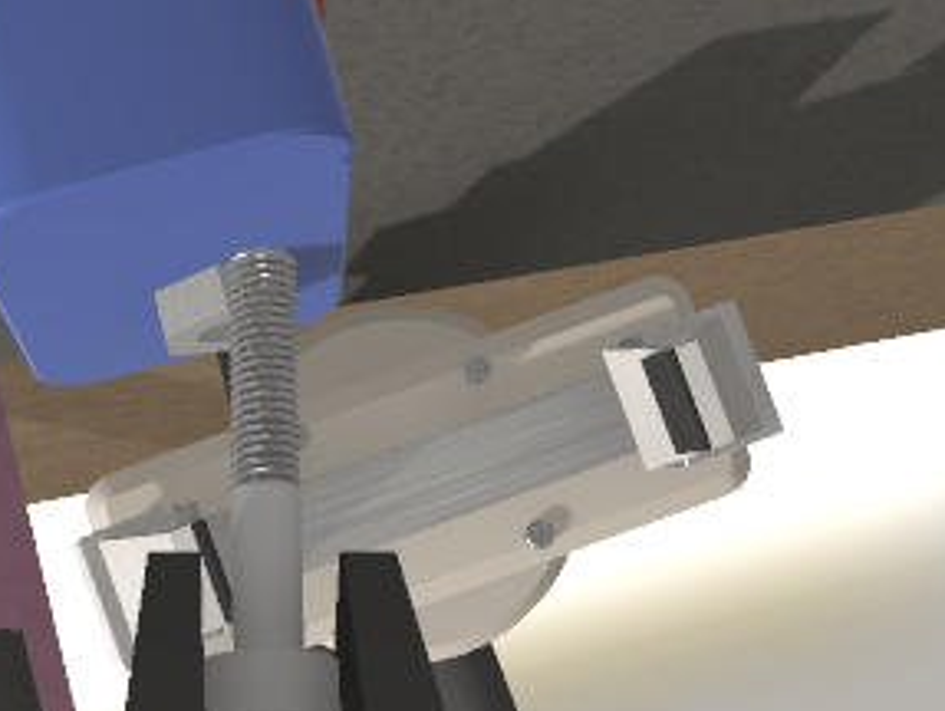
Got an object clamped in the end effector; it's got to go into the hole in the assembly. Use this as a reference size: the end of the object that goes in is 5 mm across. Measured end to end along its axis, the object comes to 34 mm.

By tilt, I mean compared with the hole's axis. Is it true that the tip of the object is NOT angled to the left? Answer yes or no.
yes

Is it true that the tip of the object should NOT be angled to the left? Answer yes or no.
no

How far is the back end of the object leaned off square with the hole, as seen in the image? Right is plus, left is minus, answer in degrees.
-13°

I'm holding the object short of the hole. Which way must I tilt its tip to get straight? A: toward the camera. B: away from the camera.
A

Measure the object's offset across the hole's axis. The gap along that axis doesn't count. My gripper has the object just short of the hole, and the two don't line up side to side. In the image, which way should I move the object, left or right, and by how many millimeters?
Left, 3.8 mm

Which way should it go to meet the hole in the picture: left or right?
Left

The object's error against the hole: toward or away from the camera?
Toward

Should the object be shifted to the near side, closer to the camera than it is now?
No

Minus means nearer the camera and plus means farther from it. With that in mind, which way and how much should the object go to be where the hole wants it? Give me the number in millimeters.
+24.5 mm
